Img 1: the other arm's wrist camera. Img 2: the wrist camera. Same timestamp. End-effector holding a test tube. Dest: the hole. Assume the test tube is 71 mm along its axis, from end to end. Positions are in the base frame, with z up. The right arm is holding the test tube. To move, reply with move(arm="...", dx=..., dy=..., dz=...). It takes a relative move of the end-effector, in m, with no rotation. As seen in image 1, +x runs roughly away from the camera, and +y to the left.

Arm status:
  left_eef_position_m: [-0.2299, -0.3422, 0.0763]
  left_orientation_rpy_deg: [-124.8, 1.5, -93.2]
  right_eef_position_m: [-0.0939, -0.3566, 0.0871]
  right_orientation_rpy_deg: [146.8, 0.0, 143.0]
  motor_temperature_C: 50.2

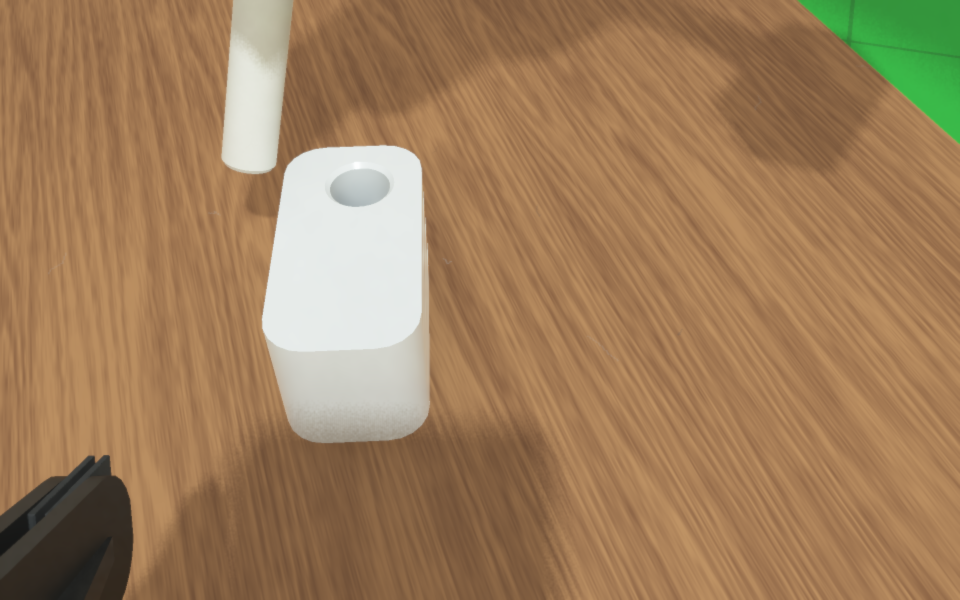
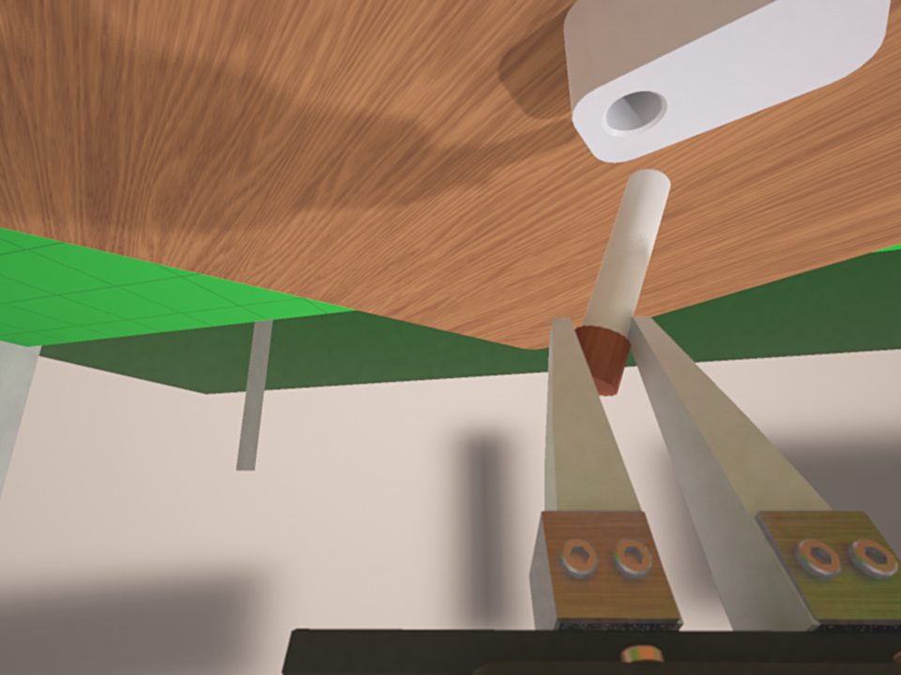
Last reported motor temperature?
50.2 C
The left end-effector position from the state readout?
[-0.2299, -0.3422, 0.0763]
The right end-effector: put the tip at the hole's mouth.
move(arm="right", dx=-0.0042, dy=-0.0264, dz=-0.0049)
